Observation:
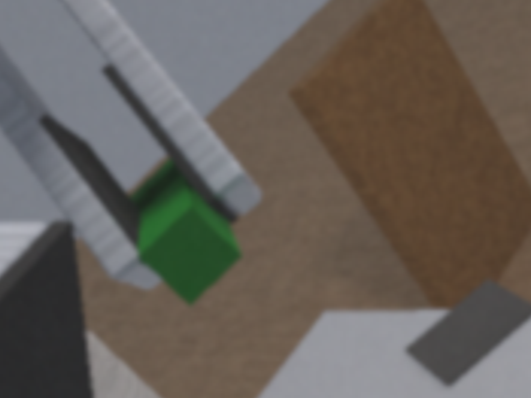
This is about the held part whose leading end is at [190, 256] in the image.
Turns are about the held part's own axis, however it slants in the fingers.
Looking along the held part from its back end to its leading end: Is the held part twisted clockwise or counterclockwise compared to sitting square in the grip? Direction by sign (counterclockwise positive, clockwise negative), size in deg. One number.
-5
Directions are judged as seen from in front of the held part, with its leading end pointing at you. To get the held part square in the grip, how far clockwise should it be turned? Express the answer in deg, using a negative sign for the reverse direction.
5
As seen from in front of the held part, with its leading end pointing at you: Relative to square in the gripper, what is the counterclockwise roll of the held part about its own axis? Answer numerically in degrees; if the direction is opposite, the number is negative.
5
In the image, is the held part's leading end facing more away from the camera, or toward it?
toward
